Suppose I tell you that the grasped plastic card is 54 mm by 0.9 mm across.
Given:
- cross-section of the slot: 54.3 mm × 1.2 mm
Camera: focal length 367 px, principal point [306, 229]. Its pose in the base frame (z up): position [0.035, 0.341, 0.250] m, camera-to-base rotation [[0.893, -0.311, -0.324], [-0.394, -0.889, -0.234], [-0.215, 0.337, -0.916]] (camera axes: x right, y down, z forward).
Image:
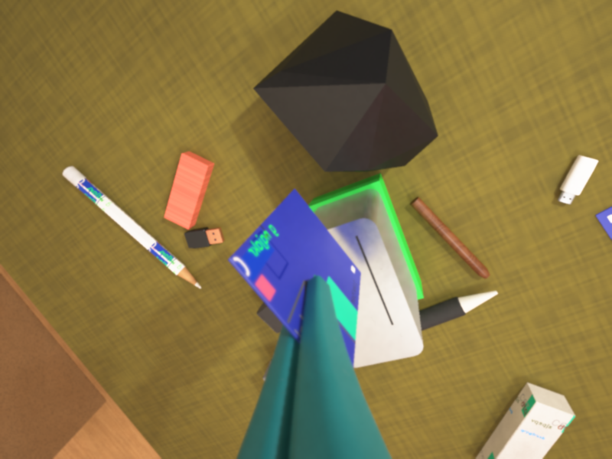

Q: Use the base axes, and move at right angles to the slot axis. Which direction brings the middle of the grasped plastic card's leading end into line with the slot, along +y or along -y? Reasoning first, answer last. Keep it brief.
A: Move right ≈ 29.0 mm, along [0.83, -0.56, 0.00]
Move to the far side ≈ 23.0 mm, along [-0.56, -0.83, 0.00]
y: 29.0 × -0.56 + 23.0 × -0.83 = -35.3 mm
Answer: -y
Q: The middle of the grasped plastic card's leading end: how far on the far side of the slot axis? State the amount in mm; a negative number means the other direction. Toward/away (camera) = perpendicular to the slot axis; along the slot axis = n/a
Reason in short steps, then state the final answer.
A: Tip at [328, 231], slot at [375, 281]
Gap along the axis ≈ 4.9 mm
Pushed straight in, it lands at [329, 228]
Its miss has a component of 40.7 px to the near side
Scale that way ≈ 1.77 px/mm
Offset = 40.7 / 1.77 = 23.0 mm
Answer: -23.0
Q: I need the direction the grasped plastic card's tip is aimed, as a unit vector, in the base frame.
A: [-0.05, 0.00, -1.00]
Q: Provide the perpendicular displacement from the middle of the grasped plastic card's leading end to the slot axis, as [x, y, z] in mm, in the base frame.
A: [11.3, -35.3, 0.0]
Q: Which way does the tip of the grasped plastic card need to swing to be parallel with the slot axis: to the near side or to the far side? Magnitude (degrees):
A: Near side, 2°
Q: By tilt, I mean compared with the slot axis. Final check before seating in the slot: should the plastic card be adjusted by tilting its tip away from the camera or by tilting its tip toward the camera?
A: It should be adjusted by tilting its tip 2° toward the camera.
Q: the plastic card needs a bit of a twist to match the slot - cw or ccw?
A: cw
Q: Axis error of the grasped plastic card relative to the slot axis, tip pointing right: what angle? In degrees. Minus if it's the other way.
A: -2
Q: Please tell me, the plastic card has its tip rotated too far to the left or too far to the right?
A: Too far to the left.
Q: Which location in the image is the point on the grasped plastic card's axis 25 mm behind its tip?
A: [321, 250]
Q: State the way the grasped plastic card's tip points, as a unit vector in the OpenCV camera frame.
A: [0.17, -0.32, 0.93]
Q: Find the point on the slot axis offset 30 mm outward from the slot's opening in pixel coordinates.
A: [372, 313]
